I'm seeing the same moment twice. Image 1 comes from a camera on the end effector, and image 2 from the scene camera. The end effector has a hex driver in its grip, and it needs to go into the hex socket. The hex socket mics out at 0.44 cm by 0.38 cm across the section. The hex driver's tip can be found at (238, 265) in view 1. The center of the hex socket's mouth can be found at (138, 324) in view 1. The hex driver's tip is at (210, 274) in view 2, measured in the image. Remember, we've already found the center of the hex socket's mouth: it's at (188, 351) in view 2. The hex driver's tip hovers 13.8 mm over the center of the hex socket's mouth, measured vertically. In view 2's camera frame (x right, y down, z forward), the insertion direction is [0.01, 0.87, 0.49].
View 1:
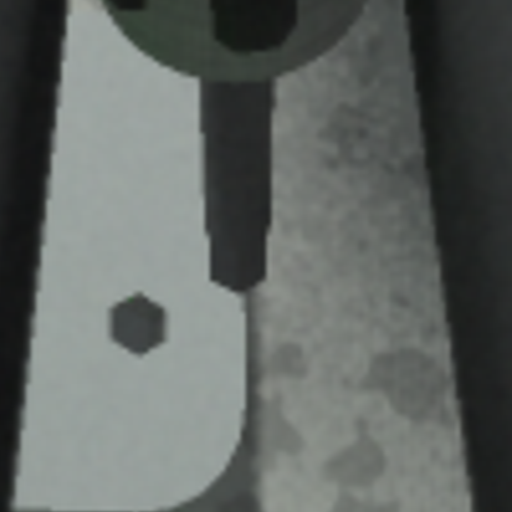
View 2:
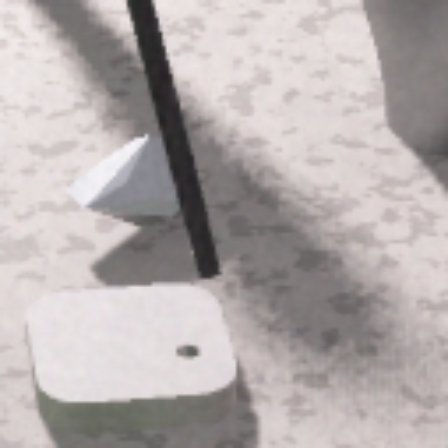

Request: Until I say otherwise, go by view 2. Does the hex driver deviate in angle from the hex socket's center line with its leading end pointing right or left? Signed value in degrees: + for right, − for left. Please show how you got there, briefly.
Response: Leading end at (210, 274)
30 mm back along its center line: (168, 112)
If it were straight, that would be at (211, 109)
The difference has a component of 42.5 px left
At about 6.39 px/mm, that's 42.5 / 6.39 = 6.7 mm
Its top leans asin(6.7 / 30) = 13° that way, so its leading end points right
Answer: 13

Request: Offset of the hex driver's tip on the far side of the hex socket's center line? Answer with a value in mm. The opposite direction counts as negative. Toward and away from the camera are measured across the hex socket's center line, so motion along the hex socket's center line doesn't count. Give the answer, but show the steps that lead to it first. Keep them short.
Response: View 2: leading end at (210, 274), hex socket at (188, 351)
View 1: leading end at (238, 265), hex socket at (138, 324)
Let g be the gap along the axis, d the offset away from view 2's camera, and s the offset to the right in view 2
s ≈ 3.6 mm
In view 2 it looks 12.5 mm out along the axis: 0.84 g + 0.54 d = 12.5
In view 1 it looks 7.1 mm out along the axis: 0.28 g + 0.79 d + 0.54 s = 7.1
Solving: g = 13.8 mm, d = 1.6 mm
Answer: 1.6

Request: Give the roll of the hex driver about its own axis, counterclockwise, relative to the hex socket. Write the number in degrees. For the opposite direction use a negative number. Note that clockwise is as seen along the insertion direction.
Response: 0

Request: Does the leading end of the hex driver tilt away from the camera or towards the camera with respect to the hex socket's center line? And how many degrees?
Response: towards, 1°

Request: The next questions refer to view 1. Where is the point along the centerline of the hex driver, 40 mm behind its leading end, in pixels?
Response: (235, 73)

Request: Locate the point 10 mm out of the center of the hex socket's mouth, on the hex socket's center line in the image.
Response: (168, 293)

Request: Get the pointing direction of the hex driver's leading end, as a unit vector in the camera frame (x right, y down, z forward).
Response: [0.01, 0.37, 0.93]

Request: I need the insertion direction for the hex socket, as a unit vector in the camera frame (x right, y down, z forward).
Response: [-0.21, 0.32, 0.92]

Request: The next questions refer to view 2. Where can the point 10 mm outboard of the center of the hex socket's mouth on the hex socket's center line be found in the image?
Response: (188, 299)

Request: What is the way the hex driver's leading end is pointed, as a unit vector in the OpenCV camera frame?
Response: [0.23, 0.86, 0.46]

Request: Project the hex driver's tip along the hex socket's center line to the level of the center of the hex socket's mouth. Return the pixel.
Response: (209, 345)

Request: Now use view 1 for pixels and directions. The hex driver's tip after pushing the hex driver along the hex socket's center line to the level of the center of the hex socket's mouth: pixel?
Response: (194, 309)
